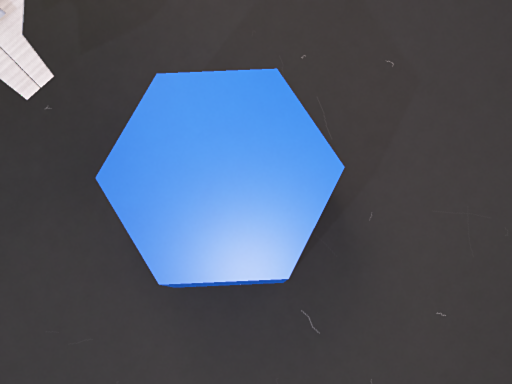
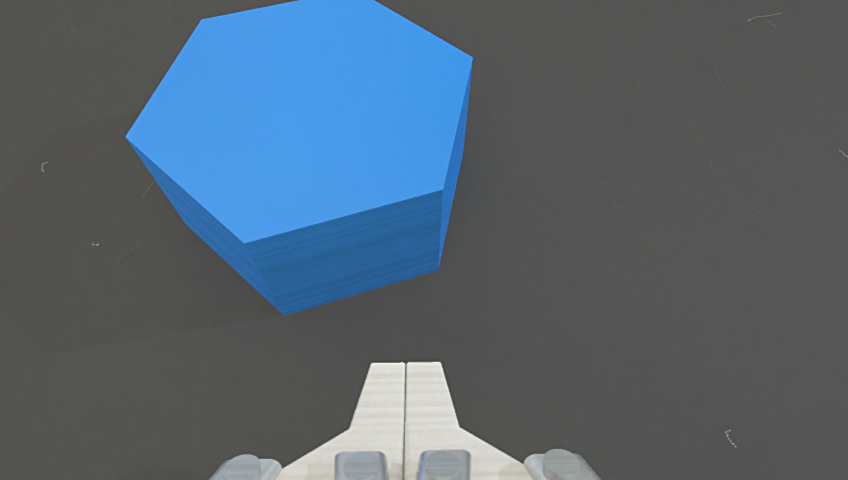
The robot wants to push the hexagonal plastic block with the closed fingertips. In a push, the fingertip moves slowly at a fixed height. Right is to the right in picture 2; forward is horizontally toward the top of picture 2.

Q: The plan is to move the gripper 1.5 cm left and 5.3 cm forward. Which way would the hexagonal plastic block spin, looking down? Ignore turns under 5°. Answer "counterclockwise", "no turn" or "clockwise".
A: no turn

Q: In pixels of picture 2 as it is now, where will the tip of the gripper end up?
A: [345, 185]
